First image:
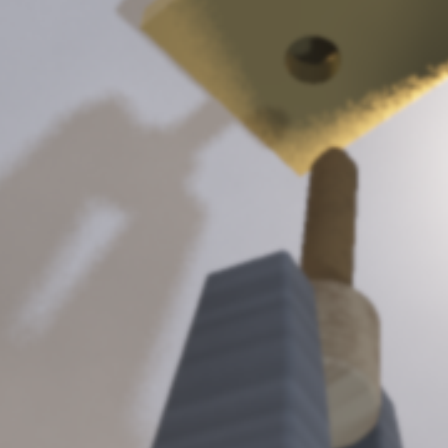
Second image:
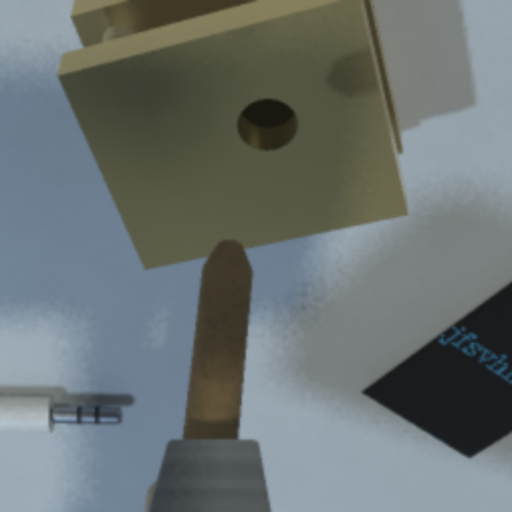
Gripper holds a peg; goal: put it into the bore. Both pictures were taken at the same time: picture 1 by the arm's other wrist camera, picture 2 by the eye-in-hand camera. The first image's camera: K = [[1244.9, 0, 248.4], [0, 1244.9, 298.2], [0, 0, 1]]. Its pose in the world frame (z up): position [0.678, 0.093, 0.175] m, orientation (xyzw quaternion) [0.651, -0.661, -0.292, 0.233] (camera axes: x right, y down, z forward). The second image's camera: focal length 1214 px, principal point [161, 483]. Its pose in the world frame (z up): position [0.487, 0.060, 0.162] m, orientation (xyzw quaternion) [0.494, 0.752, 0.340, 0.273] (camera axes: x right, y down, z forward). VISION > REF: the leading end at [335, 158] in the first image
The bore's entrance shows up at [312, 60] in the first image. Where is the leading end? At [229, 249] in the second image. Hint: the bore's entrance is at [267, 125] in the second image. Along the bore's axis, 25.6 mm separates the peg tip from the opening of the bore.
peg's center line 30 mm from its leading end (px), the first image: [324, 293]
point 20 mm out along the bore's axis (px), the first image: [307, 142]
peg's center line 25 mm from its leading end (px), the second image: [212, 416]
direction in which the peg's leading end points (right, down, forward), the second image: [0.11, -0.85, 0.51]
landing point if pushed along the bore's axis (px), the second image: [237, 124]
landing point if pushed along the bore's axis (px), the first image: [338, 50]
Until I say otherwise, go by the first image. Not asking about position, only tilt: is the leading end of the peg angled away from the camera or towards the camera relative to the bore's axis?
away
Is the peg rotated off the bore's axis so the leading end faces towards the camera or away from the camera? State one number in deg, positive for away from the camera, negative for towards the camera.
7
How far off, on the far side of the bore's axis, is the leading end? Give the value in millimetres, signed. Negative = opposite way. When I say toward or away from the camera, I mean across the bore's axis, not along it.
-1.8
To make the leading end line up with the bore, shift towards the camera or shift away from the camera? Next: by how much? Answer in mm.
away, 1.8 mm
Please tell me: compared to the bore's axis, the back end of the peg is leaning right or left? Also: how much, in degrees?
left, 1°
